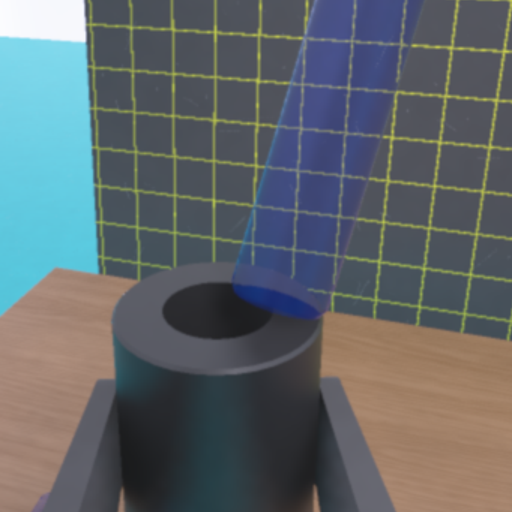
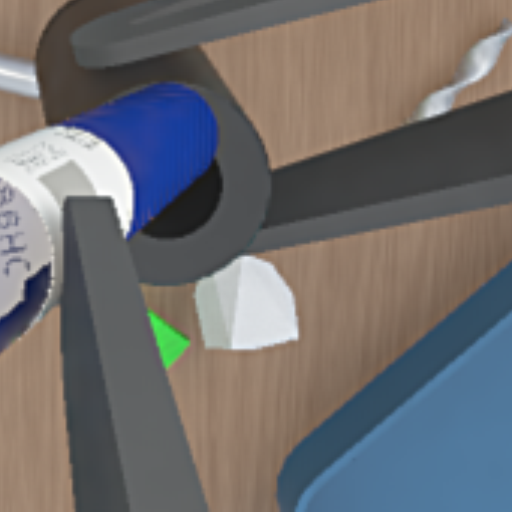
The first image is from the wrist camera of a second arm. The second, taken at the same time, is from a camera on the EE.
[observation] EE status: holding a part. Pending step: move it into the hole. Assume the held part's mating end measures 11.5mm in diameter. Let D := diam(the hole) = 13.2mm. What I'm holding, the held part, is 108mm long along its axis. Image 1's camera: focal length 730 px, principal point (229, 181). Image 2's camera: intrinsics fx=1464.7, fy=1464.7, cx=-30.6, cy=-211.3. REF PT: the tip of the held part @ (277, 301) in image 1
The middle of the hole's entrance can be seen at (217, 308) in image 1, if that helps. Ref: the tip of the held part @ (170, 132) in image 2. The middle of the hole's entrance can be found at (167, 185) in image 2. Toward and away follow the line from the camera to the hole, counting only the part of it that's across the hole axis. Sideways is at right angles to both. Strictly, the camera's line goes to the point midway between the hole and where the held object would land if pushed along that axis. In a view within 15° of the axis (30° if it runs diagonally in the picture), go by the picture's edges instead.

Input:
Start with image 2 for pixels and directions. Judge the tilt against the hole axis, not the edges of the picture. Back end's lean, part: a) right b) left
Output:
b

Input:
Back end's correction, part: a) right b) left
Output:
a

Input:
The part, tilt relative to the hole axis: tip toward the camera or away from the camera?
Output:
Away

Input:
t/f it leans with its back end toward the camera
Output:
true

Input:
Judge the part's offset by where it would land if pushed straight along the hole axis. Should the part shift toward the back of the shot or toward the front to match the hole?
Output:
Toward the back
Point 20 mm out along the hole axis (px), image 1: (216, 148)
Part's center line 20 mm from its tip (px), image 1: (328, 135)
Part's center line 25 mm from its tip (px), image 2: (129, 157)
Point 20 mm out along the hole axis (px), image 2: (196, 253)
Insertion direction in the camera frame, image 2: [-0.02, -0.09, 1.00]
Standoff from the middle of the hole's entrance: 2.1 mm
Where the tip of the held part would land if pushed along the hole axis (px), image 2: (167, 126)
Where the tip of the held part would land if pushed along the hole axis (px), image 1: (276, 317)

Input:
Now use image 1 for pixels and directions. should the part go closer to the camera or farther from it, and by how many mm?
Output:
farther from the camera, 1.8 mm

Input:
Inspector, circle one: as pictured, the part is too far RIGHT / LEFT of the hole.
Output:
Right

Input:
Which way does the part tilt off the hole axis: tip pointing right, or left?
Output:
Left
